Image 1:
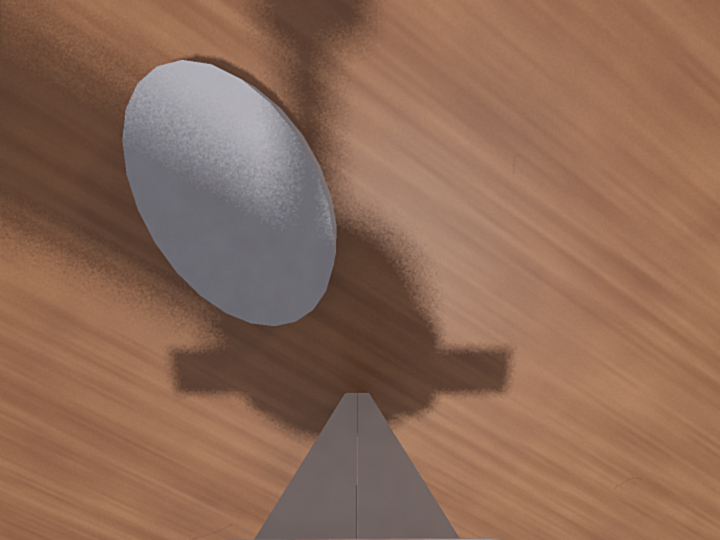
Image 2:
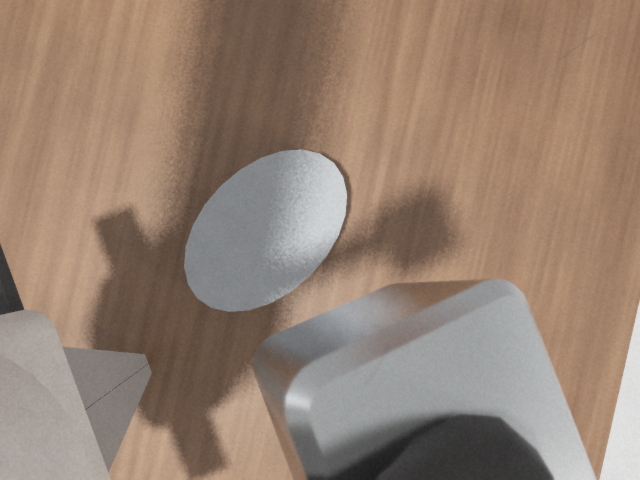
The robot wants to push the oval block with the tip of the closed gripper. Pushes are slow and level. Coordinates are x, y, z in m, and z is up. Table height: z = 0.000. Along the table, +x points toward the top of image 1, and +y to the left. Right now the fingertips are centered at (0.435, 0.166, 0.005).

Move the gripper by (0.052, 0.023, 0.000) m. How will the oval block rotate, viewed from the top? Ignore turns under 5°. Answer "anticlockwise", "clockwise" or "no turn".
no turn

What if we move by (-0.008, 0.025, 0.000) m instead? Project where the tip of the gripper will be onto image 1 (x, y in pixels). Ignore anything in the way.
(294, 427)
